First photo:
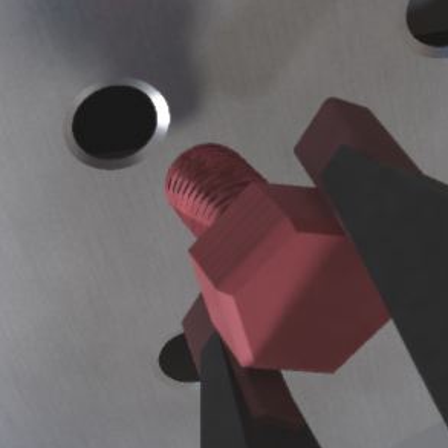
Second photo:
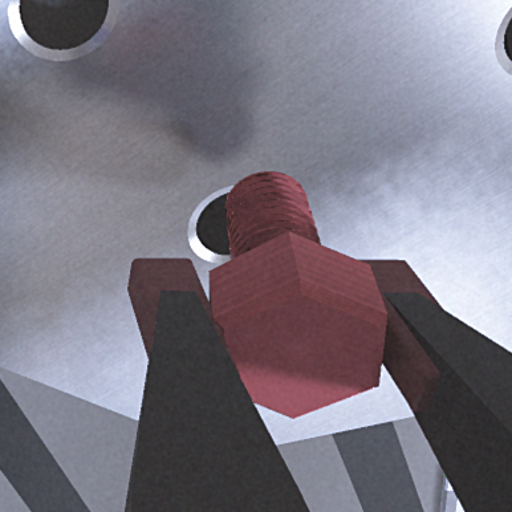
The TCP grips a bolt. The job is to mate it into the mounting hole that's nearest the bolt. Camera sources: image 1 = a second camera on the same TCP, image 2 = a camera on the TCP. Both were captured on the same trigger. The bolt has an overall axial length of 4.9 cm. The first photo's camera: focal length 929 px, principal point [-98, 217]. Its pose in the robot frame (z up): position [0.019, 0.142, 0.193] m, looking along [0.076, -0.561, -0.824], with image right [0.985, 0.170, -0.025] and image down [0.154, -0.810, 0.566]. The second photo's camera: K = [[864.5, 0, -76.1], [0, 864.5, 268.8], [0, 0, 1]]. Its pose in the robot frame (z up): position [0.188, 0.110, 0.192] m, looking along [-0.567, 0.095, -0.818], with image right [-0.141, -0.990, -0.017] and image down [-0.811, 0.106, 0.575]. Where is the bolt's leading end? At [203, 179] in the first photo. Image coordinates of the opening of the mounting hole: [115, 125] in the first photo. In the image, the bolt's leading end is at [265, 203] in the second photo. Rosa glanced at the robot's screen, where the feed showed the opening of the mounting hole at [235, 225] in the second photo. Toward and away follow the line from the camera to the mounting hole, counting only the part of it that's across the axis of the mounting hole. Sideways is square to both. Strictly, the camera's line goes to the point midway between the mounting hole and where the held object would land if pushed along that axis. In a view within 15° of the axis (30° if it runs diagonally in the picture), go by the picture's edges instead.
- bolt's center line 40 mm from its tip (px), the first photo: [290, 275]
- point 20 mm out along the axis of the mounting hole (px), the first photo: [132, 176]
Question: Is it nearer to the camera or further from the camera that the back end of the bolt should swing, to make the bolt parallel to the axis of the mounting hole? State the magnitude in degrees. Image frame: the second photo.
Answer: further, 7 degrees
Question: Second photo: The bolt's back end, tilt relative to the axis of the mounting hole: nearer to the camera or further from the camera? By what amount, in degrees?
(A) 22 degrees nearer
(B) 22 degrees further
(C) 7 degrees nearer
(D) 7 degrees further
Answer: C
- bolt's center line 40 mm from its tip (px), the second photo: [290, 324]
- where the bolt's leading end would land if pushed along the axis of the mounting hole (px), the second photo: [242, 166]
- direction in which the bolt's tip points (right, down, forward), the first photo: [-0.04, -0.40, 0.91]
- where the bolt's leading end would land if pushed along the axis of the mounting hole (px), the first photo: [185, 139]
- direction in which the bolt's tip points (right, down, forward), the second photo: [0.21, -0.56, 0.80]
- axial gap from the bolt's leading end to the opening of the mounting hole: 16 mm
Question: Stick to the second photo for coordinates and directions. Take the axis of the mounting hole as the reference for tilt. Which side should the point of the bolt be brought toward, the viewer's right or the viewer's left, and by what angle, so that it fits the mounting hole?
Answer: The viewer's left, 9°
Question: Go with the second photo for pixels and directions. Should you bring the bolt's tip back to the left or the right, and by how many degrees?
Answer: The left, 9°
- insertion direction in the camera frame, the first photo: [0.02, -0.57, 0.82]
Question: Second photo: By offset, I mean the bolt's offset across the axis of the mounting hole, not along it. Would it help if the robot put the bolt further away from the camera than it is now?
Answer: Yes
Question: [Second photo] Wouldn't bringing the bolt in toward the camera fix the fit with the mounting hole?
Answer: No
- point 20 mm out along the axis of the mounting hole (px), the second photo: [262, 276]
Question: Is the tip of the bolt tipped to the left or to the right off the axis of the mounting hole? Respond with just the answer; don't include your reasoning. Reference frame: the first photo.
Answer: left
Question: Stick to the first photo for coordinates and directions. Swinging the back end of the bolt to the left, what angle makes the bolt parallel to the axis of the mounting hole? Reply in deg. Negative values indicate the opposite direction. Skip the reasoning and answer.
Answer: 8
